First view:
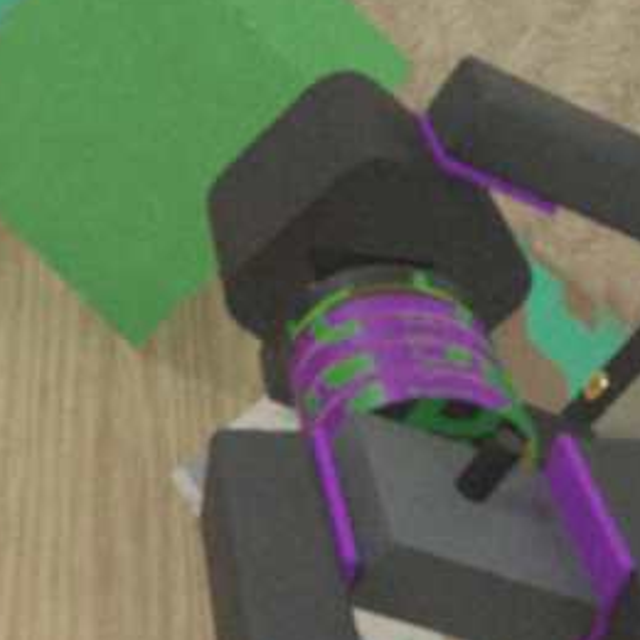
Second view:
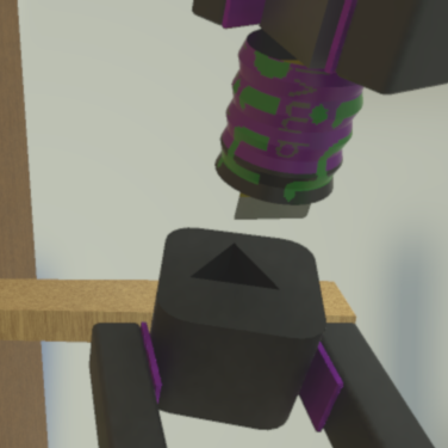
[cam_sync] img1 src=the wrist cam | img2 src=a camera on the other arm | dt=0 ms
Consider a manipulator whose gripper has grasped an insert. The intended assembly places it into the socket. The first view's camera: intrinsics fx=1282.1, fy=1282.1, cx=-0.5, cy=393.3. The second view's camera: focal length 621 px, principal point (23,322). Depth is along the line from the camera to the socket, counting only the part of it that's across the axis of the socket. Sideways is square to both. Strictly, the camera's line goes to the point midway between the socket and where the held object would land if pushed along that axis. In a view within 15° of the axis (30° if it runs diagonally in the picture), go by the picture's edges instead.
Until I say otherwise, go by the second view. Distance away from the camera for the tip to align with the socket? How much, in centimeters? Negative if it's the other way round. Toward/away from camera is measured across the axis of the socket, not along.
-0.5
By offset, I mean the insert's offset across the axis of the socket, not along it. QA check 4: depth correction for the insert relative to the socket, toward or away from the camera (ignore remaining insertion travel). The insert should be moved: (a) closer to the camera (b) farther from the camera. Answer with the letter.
a
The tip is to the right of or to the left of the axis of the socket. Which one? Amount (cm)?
0.2 cm right
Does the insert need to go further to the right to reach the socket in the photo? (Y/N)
N
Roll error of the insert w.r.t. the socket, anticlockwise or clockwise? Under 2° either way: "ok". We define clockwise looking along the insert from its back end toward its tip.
Anticlockwise
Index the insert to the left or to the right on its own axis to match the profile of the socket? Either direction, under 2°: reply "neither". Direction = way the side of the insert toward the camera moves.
Left
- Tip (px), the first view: (369,304)
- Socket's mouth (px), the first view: (359,286)
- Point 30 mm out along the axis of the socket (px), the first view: (410,433)
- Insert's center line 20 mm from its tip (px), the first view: (405,407)
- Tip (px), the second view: (262,208)
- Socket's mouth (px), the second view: (234,269)
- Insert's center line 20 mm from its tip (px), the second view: (290,107)
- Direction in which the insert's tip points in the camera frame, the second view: [0.00, 0.76, 0.65]
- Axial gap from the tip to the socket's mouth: 1.2 cm
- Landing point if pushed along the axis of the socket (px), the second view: (248,258)
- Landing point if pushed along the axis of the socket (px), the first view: (352,253)
